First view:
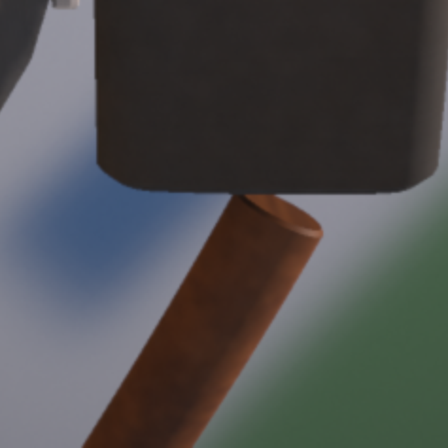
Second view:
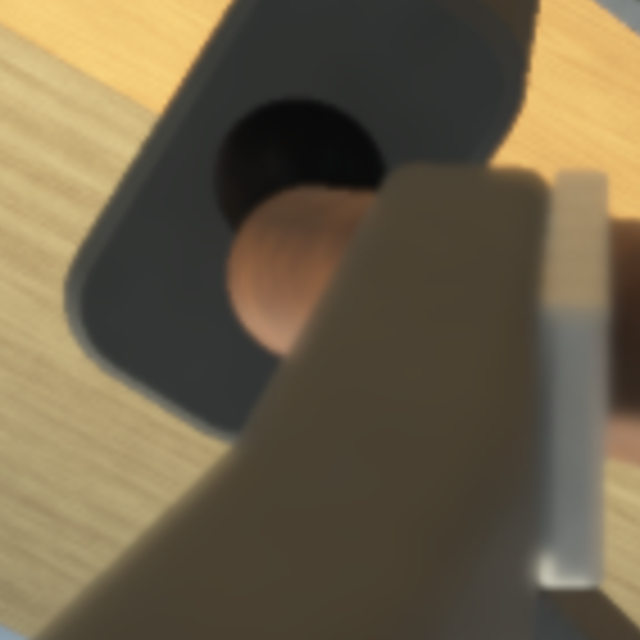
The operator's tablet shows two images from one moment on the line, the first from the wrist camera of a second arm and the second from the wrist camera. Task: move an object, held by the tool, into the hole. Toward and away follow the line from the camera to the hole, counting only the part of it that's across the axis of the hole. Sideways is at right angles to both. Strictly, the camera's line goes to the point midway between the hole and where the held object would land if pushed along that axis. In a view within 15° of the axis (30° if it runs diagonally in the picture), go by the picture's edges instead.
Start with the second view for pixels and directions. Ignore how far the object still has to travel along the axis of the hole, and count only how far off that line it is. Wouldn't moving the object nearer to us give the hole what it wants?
Yes
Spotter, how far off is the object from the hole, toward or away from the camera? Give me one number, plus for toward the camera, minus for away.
-3.8 mm
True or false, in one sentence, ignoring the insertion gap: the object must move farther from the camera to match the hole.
False, it must not move farther from the camera.
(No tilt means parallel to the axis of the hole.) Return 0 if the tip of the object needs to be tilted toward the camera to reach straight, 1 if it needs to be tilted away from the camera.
0
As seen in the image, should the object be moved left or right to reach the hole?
Left
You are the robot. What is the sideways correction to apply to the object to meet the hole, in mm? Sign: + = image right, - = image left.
-2.7 mm
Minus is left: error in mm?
2.7 mm
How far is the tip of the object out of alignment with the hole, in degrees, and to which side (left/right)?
17 degrees, left
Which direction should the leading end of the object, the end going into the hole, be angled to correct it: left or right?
right
